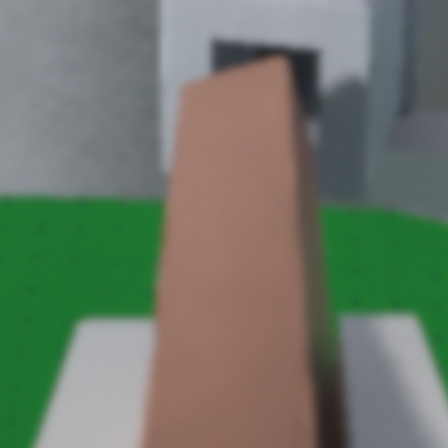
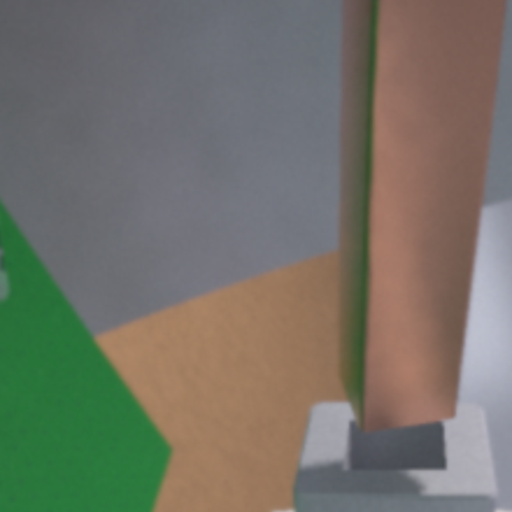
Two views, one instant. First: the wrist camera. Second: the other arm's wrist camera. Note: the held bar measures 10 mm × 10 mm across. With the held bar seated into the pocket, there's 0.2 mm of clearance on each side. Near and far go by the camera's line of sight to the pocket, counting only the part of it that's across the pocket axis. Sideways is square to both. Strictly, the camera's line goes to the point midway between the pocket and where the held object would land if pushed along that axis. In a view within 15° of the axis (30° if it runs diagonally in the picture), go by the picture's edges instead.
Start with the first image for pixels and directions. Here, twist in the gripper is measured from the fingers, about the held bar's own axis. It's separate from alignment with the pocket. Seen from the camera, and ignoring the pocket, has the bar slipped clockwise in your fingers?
No

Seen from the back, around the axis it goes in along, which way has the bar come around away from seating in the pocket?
Counterclockwise

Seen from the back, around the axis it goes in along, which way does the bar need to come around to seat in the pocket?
Clockwise

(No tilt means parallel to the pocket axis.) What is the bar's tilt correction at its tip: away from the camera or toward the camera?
The tip needs 8.9° toward the camera.

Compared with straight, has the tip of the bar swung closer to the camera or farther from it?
farther

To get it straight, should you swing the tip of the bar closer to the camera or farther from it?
closer

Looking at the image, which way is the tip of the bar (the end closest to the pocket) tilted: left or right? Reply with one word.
left

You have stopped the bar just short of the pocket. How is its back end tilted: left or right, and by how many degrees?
Right, 10.8°
